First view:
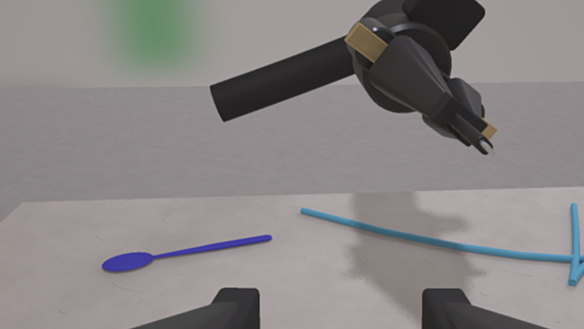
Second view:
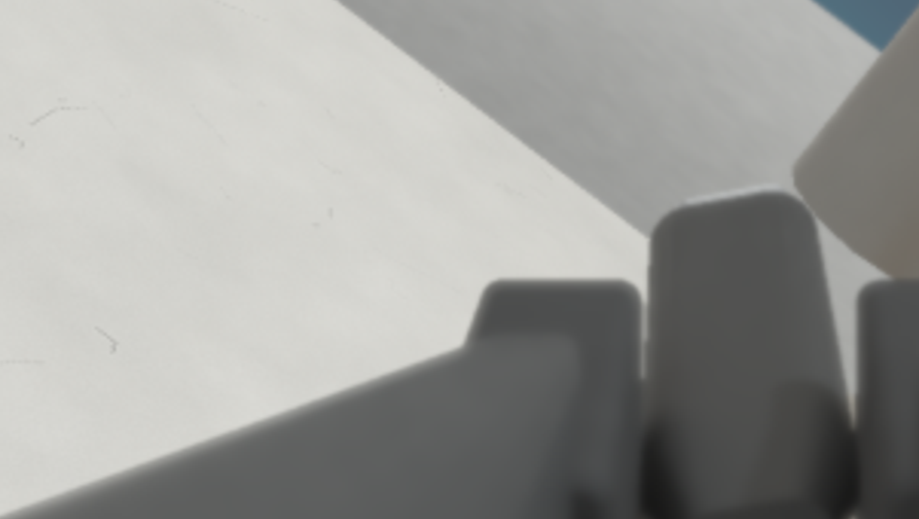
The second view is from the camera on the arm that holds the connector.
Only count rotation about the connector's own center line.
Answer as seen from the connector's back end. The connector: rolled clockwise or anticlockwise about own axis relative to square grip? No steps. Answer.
anticlockwise
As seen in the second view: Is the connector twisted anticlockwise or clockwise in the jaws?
anticlockwise
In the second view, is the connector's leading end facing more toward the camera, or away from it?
away
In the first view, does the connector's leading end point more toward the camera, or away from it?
toward
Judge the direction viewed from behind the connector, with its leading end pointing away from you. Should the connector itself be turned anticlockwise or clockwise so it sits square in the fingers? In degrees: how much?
clockwise, 10°
